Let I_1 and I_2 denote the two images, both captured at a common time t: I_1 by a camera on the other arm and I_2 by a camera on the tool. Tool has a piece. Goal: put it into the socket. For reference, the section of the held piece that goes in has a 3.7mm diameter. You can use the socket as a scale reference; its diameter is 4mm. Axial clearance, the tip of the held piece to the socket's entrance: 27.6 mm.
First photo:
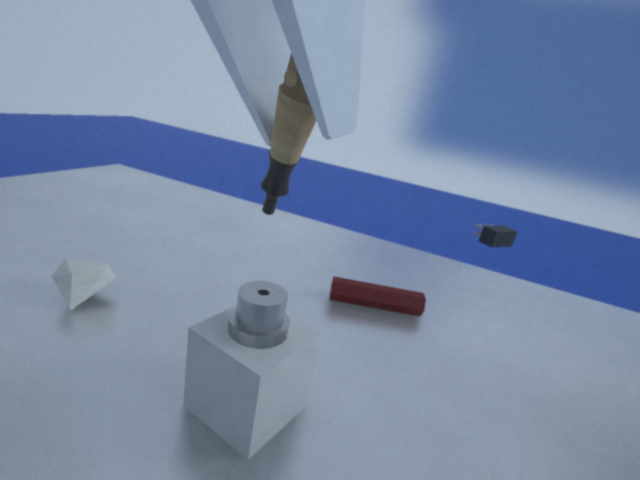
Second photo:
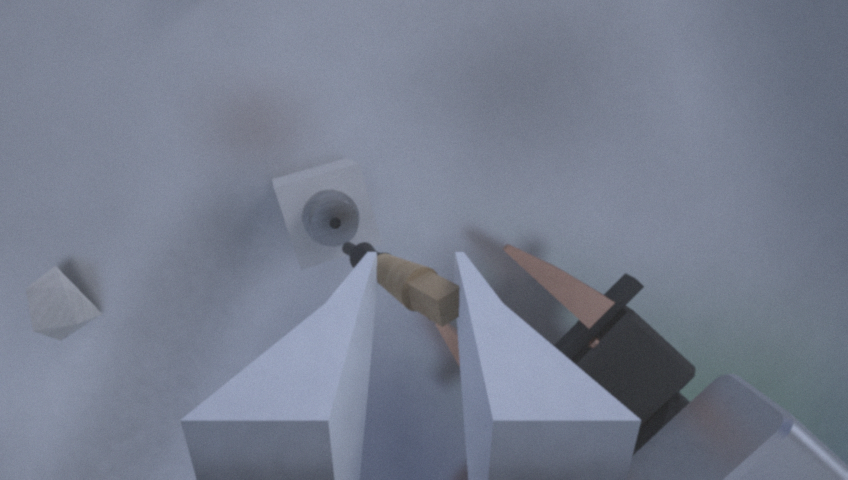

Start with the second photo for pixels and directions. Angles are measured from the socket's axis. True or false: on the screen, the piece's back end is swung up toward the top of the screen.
False

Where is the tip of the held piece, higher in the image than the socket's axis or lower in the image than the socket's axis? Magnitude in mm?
2.4 mm lower

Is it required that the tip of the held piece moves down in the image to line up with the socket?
no

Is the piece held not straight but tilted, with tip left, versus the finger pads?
yes
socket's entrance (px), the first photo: [263, 292]
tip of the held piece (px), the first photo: [268, 211]
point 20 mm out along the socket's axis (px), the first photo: [271, 234]
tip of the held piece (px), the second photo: [347, 247]
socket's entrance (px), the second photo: [335, 223]
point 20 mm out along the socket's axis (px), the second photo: [343, 234]
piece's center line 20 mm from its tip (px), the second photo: [385, 269]
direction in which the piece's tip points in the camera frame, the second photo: [-0.59, -0.26, 0.76]
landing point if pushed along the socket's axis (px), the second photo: [334, 230]
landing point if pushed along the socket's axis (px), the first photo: [256, 293]

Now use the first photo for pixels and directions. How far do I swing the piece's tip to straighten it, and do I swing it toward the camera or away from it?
20°, toward the camera

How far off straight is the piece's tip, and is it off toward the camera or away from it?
20°, away from the camera

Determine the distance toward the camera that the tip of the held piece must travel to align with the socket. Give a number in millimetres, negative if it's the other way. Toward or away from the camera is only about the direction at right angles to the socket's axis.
-1.3

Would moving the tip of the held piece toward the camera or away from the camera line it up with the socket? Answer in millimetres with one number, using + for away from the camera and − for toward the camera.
+1.3
